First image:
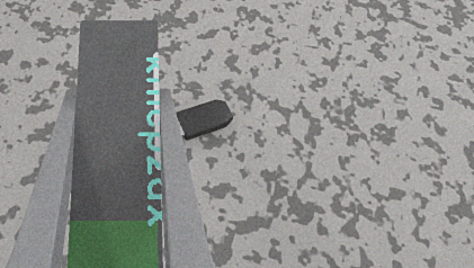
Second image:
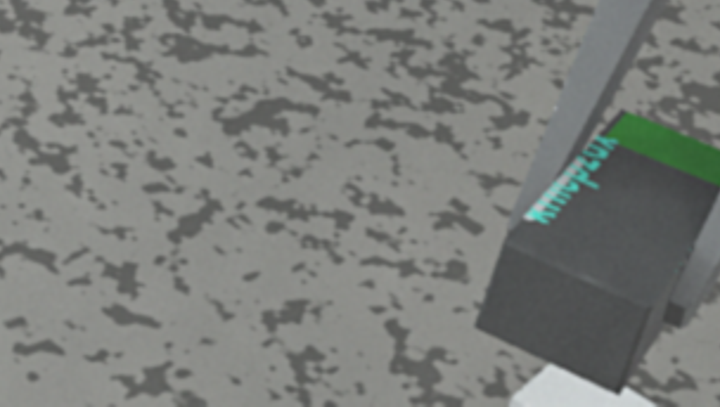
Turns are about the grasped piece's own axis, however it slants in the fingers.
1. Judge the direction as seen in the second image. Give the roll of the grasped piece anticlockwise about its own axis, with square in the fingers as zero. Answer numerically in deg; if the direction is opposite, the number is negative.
0

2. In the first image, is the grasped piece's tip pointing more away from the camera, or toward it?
away
